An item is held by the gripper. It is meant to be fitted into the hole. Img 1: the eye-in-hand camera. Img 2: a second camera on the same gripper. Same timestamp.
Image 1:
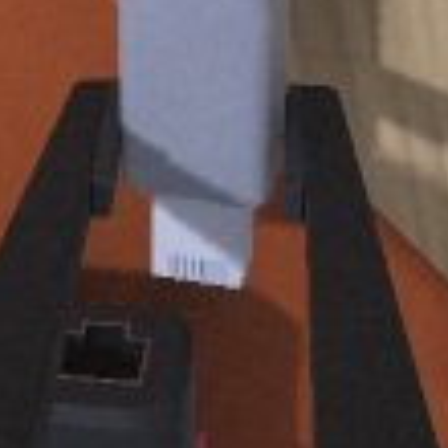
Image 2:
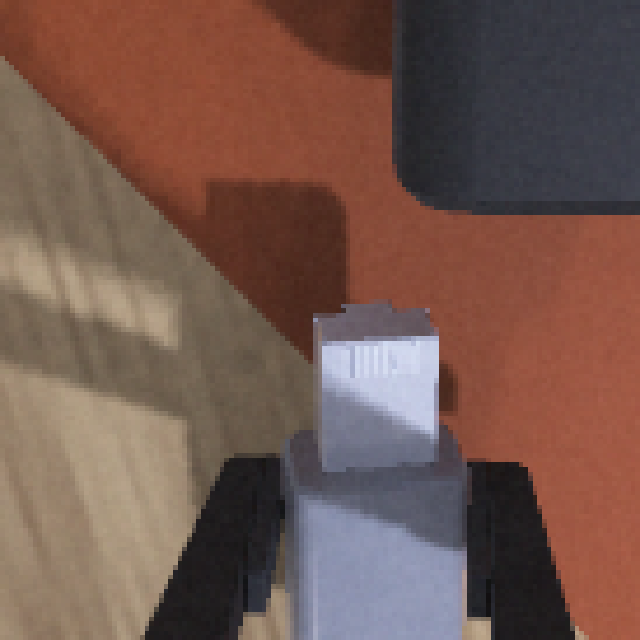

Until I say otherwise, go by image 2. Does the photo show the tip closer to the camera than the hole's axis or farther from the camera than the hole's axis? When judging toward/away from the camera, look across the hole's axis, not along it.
farther

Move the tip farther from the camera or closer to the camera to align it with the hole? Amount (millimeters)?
1.9 mm closer

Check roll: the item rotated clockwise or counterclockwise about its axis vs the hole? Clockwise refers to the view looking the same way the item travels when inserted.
clockwise

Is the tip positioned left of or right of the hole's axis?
left

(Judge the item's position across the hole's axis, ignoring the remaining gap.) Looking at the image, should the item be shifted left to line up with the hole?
No

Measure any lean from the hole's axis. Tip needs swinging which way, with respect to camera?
Away from the camera.
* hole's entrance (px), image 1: [98, 357]
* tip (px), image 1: [203, 266]
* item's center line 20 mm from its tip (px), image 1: [204, 138]
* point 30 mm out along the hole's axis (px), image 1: [87, 187]
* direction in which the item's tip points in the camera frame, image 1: [-0.04, 0.89, 0.46]
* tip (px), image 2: [375, 325]
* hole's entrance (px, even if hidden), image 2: [524, 188]
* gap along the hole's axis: 15.1 mm
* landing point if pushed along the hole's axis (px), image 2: [377, 178]
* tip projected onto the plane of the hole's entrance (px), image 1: [203, 347]
